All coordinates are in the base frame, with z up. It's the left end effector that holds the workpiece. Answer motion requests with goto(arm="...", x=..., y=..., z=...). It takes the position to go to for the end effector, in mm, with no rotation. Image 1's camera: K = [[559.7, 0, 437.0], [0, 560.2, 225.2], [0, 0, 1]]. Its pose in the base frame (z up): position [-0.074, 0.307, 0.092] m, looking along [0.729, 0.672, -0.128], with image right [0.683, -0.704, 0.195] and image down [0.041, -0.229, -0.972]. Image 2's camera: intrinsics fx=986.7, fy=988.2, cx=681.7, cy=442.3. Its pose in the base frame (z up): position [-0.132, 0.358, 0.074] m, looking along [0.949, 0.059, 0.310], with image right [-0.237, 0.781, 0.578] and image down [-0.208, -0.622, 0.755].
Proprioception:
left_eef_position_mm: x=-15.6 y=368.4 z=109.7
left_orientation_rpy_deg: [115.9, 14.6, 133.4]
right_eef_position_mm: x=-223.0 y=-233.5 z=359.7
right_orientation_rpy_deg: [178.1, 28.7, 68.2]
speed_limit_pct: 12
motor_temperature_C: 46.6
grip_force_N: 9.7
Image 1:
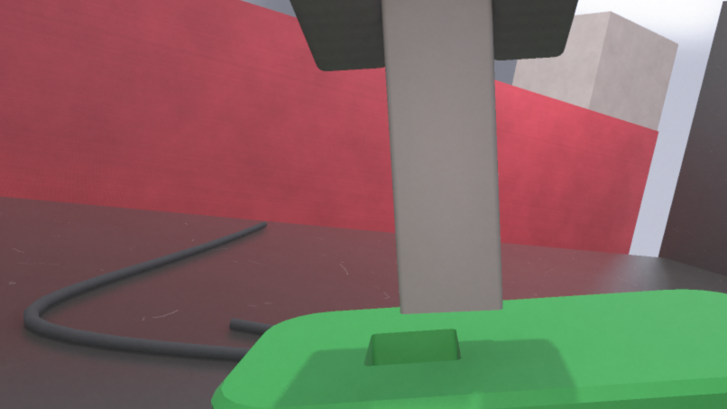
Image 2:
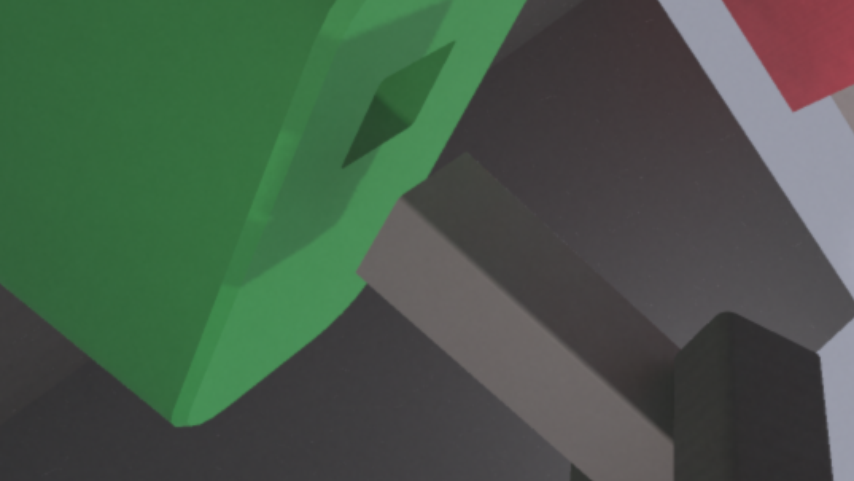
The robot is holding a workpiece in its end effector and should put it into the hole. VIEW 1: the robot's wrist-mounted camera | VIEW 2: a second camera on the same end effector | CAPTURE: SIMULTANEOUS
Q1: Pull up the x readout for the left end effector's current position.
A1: -15.6 mm
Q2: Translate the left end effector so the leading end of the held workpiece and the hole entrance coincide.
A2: goto(arm="left", x=-14.5, y=374.8, z=99.9)
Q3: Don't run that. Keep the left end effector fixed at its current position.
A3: goto(arm="left", x=-15.6, y=368.4, z=109.7)
